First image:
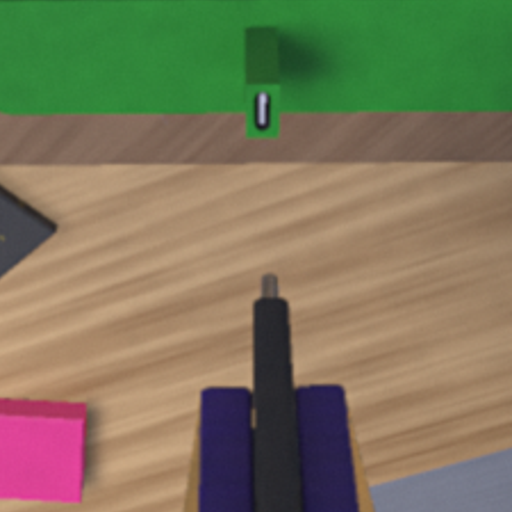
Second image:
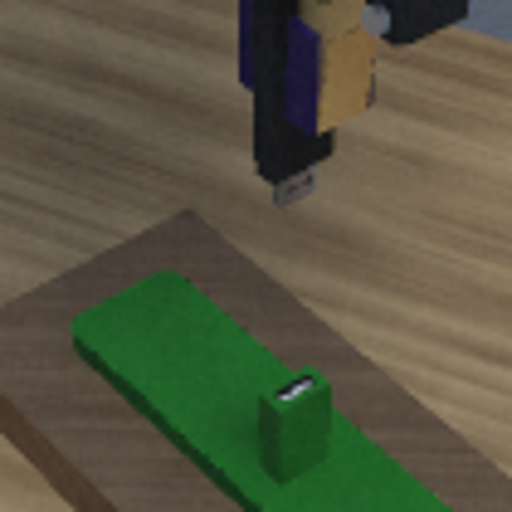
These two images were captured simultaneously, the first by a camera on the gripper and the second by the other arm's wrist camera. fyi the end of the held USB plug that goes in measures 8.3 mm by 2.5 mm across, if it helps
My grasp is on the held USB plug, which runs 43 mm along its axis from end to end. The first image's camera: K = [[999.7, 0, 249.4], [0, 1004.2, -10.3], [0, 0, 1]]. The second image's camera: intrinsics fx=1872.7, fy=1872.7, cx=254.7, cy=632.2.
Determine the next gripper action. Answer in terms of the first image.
It's lined up and straight, so push it straight in.
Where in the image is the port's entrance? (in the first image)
(262, 111)
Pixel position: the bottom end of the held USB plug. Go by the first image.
(269, 292)
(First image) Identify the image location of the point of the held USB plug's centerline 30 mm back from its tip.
(276, 480)
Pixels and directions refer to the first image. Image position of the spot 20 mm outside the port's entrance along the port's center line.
(265, 183)
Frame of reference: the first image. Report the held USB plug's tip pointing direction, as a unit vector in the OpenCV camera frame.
[-0.01, -0.49, 0.87]
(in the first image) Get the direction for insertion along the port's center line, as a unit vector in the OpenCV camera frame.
[-0.01, -0.49, 0.87]
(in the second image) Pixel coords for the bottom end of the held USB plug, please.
(294, 197)
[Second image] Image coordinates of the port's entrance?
(295, 387)
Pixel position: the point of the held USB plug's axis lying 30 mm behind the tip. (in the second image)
(294, 41)
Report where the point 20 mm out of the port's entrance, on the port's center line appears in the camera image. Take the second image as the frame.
(294, 307)
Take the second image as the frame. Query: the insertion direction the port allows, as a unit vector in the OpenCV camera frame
[0.02, 0.61, 0.79]
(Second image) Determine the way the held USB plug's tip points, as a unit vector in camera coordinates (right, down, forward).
[0.02, 0.61, 0.79]
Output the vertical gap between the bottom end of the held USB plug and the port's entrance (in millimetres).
44 mm
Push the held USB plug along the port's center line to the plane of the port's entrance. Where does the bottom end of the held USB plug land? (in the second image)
(295, 387)
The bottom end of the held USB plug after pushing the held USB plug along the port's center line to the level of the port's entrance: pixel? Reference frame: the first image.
(262, 111)
